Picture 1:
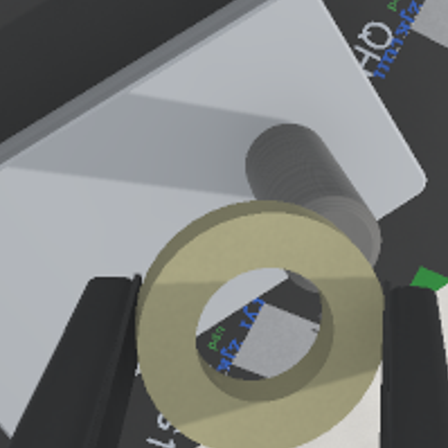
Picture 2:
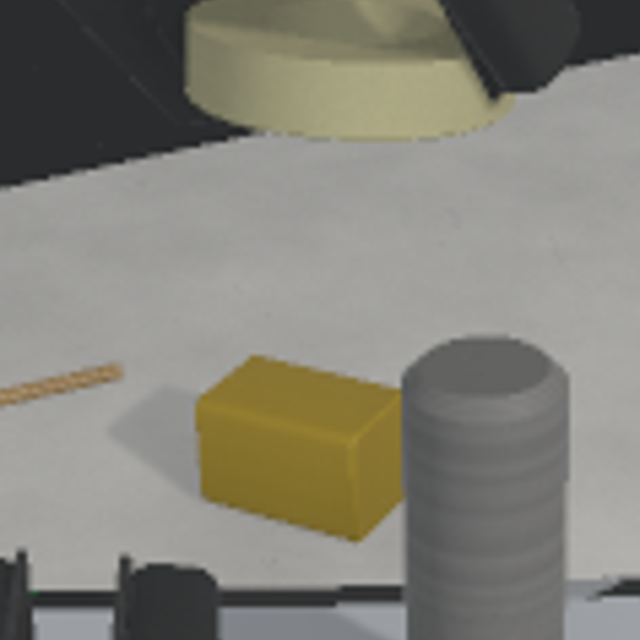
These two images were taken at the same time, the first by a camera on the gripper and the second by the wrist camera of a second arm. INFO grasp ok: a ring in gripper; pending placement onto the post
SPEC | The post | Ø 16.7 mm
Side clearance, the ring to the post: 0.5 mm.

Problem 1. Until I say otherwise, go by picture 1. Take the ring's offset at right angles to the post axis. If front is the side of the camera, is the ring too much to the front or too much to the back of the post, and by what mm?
Too much to the front, 7.0 mm.
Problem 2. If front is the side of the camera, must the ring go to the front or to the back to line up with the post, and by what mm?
To the back, 7.0 mm.
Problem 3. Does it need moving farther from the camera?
Yes.
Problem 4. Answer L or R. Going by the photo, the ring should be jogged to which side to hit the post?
R
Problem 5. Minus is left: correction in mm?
13.8 mm
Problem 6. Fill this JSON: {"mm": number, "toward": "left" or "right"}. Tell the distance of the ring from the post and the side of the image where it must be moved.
{"mm": 13.8, "toward": "right"}
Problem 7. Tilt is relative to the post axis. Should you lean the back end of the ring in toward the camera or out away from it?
away
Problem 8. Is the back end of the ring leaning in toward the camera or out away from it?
toward
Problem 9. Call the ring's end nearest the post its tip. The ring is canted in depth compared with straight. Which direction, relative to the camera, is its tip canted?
Away from the camera
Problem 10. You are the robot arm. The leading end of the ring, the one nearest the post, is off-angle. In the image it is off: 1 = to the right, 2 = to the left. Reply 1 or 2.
2
